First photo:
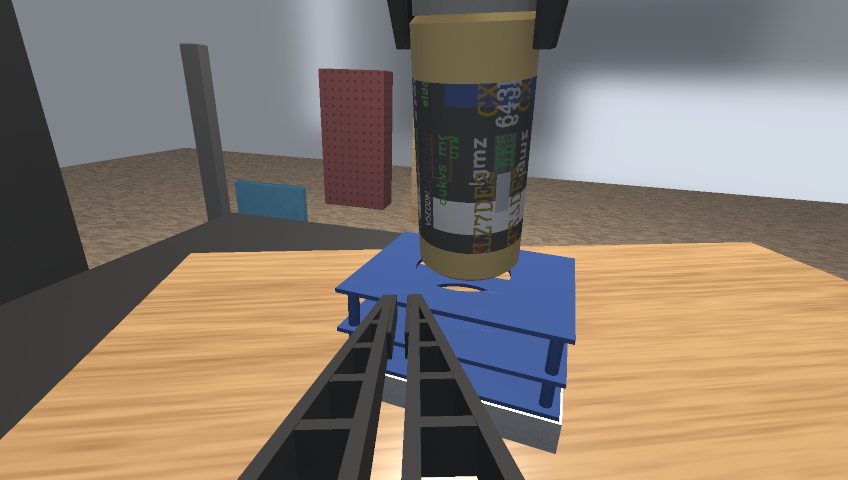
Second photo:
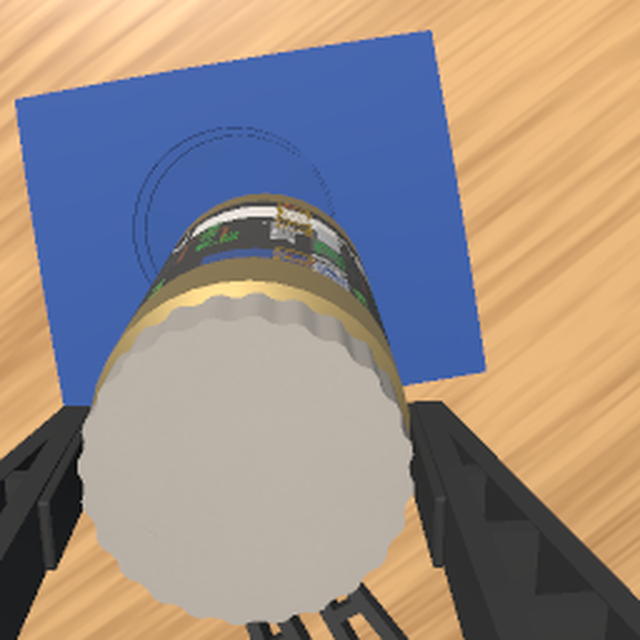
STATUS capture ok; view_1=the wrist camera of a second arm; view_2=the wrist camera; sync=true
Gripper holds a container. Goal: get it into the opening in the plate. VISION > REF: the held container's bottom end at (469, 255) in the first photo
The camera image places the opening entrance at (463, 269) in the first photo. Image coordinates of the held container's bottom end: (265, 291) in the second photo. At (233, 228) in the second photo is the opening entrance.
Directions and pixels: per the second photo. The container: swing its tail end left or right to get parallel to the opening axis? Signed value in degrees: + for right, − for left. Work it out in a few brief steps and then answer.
Leading end at (265, 291)
50 mm back along its center line: (258, 358)
If it were straight, that would be at (255, 307)
The difference has a component of 2.2 px right
At about 6.23 px/mm, that's 2.2 / 6.23 = 0.4 mm
Its tail end leans asin(0.4 / 50) = 0° that way
Final answer: 0

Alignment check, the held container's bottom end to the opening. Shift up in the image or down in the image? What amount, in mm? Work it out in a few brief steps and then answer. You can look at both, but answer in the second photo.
Leading end at (265, 291), opening at (233, 228)
Gap along the axis ≈ 13.5 mm
Pushed straight in, it lands at (267, 288)
Its miss has a component of 60.1 px down in the image
Scale that way ≈ 4.56 px/mm
Offset = 60.1 / 4.56 = 13.2 mm
Final answer: up, 13.2 mm

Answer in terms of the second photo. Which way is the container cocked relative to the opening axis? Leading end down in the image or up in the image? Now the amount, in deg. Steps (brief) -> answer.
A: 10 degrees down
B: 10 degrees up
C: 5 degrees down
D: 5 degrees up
Leading end at (265, 291)
50 mm back along its center line: (258, 358)
If it were straight, that would be at (255, 307)
The difference has a component of 51.2 px down in the image
At about 6.18 px/mm, that's 51.2 / 6.18 = 8.3 mm
Its tail end leans asin(8.3 / 50) = 10° that way, so its leading end points up in the image
Final answer: B

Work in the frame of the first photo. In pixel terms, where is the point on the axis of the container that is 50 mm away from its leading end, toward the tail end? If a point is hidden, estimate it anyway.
(471, 137)

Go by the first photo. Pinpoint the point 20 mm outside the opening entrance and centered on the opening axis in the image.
(466, 229)

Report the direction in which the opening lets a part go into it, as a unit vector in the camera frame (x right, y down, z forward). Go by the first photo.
[-0.04, 0.93, 0.36]

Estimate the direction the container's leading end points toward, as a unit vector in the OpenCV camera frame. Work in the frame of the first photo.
[0.03, 0.87, 0.49]

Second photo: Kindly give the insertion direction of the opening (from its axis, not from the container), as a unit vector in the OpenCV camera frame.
[-0.01, -0.02, 1.00]

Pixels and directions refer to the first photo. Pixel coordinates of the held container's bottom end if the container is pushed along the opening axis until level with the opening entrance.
(466, 283)

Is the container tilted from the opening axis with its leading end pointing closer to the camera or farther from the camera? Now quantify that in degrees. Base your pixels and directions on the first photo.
farther, 9 degrees

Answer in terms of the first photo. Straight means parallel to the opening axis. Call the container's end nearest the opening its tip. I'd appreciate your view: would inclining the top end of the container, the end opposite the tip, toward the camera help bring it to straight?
No
